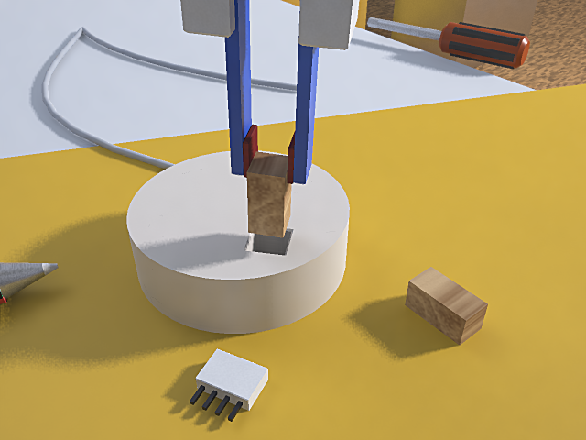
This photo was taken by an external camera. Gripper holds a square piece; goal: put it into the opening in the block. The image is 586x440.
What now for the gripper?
Swing the square piece's upper end 3.4° away from the viewer, pivoting on its leading end. Then push it straight in.

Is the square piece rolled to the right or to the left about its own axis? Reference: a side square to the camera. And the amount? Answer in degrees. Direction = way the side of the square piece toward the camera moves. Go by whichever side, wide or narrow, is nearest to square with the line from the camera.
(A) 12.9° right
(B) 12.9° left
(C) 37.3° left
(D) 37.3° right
B
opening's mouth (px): x=269, y=239
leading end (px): x=269, y=224
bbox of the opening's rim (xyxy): [245, 226, 291, 254]
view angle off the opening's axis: 51.5°
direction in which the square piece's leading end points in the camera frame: [-0.03, 0.77, 0.64]
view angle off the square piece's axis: 49.8°
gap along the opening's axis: 7.5 mm
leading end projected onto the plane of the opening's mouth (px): x=270, y=239
